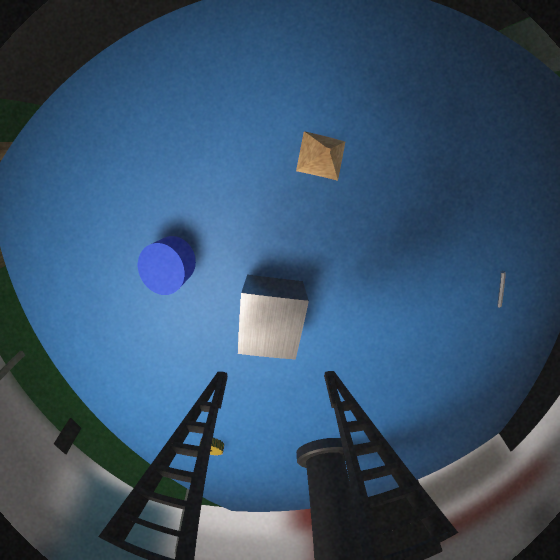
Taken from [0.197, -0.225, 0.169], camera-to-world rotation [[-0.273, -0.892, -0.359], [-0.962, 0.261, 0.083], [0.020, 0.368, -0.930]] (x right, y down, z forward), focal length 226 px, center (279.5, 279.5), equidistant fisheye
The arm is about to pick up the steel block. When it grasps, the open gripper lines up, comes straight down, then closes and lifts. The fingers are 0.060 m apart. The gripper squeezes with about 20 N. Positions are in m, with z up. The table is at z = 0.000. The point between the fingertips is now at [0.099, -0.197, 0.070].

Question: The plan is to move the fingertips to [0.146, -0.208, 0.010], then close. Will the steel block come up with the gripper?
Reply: No

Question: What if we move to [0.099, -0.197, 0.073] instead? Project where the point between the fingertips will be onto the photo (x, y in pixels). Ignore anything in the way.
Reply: [275, 379]

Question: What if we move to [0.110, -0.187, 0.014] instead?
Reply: [259, 318]

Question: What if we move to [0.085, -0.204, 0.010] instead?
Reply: [288, 334]

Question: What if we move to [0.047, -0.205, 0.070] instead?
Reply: [306, 416]
